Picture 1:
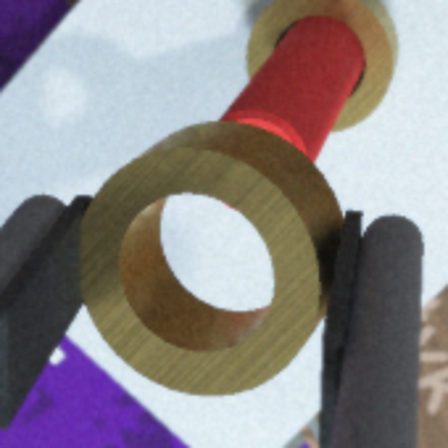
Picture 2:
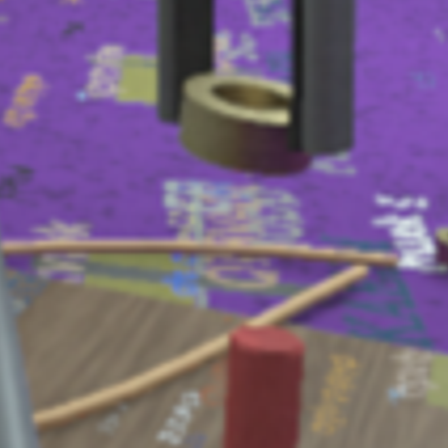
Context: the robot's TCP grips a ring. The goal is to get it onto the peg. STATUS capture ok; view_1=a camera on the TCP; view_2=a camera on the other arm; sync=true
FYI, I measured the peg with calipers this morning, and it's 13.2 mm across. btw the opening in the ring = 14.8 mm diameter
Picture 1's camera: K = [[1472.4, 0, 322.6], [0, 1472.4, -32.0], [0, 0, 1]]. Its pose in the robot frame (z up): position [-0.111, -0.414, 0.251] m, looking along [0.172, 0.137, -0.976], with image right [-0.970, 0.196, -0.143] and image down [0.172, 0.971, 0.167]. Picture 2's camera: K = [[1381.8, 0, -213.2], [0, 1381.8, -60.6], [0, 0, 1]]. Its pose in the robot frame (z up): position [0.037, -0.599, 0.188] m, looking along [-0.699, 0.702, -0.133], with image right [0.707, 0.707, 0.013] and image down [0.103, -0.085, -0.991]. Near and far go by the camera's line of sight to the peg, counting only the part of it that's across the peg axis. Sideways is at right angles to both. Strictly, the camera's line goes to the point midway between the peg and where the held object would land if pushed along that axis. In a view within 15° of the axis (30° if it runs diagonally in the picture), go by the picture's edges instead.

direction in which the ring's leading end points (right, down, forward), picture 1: [0.27, -0.14, 0.95]
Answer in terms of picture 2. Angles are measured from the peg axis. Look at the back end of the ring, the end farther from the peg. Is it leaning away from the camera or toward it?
Toward it
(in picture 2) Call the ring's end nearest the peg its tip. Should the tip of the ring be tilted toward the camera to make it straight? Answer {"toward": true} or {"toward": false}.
{"toward": true}
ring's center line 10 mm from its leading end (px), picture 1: (195, 272)
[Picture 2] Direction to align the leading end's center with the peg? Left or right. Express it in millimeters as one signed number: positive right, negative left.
5.8
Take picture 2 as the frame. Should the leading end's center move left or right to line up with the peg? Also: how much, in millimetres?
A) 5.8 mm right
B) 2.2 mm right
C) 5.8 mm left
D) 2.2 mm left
A
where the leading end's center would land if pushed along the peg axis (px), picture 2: (233, 332)
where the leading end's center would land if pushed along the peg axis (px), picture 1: (290, 138)
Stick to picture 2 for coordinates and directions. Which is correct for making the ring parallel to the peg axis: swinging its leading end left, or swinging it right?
right
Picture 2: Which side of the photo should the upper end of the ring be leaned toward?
The left.
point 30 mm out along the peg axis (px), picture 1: (195, 253)
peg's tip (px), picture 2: (266, 337)
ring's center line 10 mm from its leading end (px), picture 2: (252, 98)
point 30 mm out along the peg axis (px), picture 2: (276, 177)
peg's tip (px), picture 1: (252, 164)
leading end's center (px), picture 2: (244, 150)
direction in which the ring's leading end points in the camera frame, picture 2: [-0.07, 0.97, 0.25]
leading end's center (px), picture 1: (232, 237)
